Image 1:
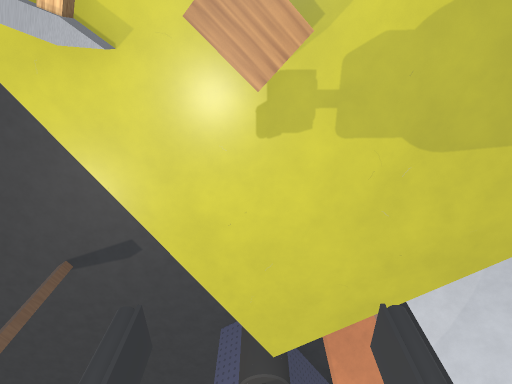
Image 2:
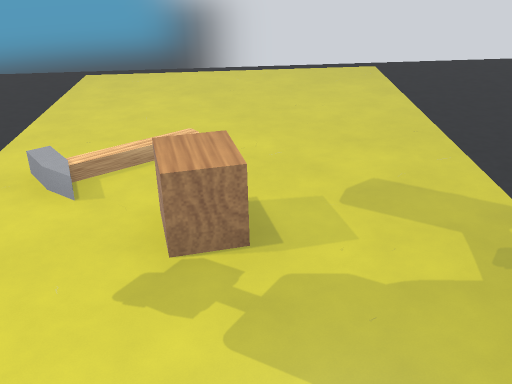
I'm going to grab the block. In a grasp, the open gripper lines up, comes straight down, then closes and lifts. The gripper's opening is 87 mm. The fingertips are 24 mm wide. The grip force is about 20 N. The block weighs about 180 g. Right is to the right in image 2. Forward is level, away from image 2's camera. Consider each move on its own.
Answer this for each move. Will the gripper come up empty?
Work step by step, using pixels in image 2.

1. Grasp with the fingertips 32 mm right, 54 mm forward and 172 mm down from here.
Open fingertips: (112, 165) and (210, 189)
Their height above the table: 64 mm
Way in: clear.
The fingers overlap it by 2 mm from their tips.
They meet a corner or a slope.
That's too steep for friction to hold.
Answer: Yes

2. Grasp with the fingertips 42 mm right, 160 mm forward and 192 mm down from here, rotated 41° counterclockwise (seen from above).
Open fingertips: (142, 152) and (242, 144)
Their height above the table: 45 mm
Way in: clear.
Between the pads: nothing. They close 10 mm to the side of it.
Answer: Yes

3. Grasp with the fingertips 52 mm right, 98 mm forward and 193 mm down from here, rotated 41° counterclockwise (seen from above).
Open fingertips: (139, 183) and (253, 172)
Their height above the table: 44 mm
Way in: clear.
The fingers overlap it by 23 mm from their tips.
Width at the pads: 61 mm
Once gripped, the pads press on it head-on.
Weight: about 180 g
Center of mass: (199, 190), 1 mm horizontally from the middle of where it's gripped
The pads can hold that.
Answer: No

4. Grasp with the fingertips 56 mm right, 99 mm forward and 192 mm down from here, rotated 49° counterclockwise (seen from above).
Open fingertips: (144, 183) and (255, 168)
Their height above the table: 45 mm
Way in: clear.
The fingers overlap it by 22 mm from their tips.
Width at the pads: 60 mm
Once gripped, the pads press on it head-on.
Weight: about 180 g
Center of mass: (199, 190), 1 mm horizontally from the middle of where it's gripped
The pads can hold that.
Answer: No

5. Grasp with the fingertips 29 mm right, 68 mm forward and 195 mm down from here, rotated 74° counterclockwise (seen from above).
Open fingertips: (105, 217) and (208, 180)
Their height above the table: 41 mm
Way in: a finger hits the block at (198, 146).
Answer: Yes

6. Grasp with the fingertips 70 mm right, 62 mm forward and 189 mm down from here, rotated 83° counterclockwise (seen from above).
Open fingertips: (172, 216) and (255, 172)
Their height above the table: 47 mm
Way in: clear.
The fingers overlap it by 19 mm from their tips.
They meet a corner or a slope.
That's too steep for friction to hold.
Answer: Yes

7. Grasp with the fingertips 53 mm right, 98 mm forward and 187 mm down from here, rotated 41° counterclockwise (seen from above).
Open fingertips: (139, 176) and (253, 166)
Their height above the table: 49 mm
Way in: clear.
The fingers overlap it by 17 mm from their tips.
Width at the pads: 61 mm
Once gripped, the pads press on it head-on.
Weight: about 180 g
Center of mass: (199, 190), 1 mm horizontally from the middle of where it's gripped
The pads can hold that.
Answer: No

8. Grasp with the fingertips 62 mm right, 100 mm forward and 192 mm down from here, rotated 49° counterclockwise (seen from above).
Open fingertips: (153, 183) and (264, 168)
Their height above the table: 44 mm
Way in: clear.
The fingers overlap it by 22 mm from their tips.
Width at the pads: 59 mm
Once gripped, the pads press on it head-on.
Weight: about 180 g
Center of mass: (199, 190), 1 mm horizontally from the middle of where it's gripped
The pads can hold that.
Answer: No
